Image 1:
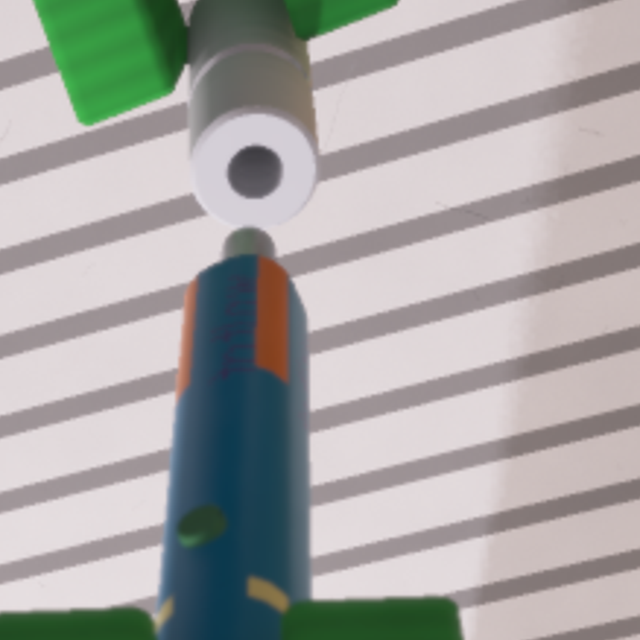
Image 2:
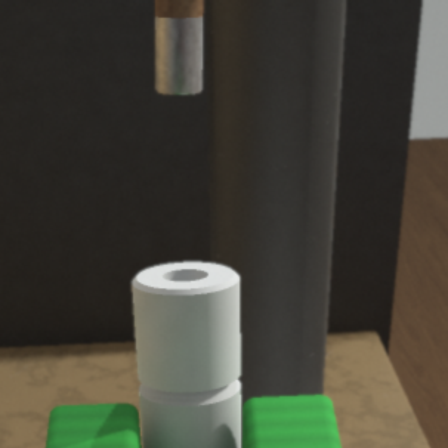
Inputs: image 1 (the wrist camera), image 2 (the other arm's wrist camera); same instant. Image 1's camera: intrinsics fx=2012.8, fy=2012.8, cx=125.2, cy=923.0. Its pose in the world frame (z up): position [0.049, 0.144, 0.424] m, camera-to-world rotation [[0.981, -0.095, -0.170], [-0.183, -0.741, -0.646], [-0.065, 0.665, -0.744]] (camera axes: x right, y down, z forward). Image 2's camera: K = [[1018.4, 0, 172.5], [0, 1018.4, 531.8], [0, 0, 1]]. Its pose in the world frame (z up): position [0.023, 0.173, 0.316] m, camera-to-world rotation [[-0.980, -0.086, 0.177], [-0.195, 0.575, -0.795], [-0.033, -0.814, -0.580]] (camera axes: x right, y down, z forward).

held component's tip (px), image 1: (248, 250)
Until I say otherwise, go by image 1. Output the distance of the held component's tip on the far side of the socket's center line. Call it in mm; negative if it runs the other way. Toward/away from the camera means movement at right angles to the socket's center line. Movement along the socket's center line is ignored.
-2
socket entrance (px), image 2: (185, 275)
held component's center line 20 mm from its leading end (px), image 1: (242, 424)
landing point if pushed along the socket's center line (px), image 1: (242, 142)
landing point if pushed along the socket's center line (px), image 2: (186, 282)
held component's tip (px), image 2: (179, 91)
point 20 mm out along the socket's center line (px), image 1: (264, 324)
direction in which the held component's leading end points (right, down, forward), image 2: [0.00, 0.86, 0.51]
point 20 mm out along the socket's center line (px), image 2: (175, 14)
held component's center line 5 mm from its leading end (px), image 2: (179, 18)
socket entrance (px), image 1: (255, 172)
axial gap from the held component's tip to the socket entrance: 15 mm
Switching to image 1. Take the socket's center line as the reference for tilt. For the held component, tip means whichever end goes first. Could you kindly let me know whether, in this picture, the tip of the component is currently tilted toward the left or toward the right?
The tip is tilted toward the right.
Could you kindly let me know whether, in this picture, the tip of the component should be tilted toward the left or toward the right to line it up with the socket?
The tip should be tilted toward the left.
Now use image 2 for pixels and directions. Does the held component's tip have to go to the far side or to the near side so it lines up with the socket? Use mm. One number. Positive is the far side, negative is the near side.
2
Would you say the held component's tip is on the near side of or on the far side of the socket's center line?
near side
